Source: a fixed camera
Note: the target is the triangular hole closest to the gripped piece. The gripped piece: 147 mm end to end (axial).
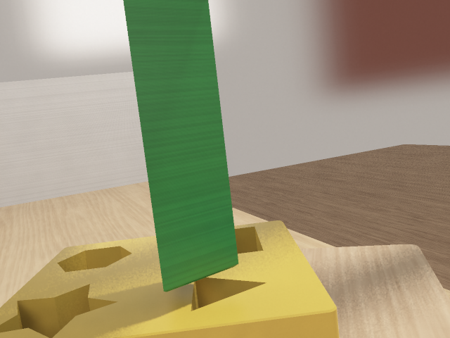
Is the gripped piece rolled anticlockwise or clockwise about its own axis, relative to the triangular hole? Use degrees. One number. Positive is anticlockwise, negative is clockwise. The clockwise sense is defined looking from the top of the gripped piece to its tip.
5
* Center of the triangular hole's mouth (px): (217, 289)
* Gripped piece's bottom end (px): (190, 273)
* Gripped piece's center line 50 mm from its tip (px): (176, 168)
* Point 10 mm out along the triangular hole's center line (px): (215, 268)
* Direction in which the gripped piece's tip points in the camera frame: [0.11, 0.98, 0.13]
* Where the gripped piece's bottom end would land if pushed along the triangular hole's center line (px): (192, 291)
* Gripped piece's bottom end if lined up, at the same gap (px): (215, 270)
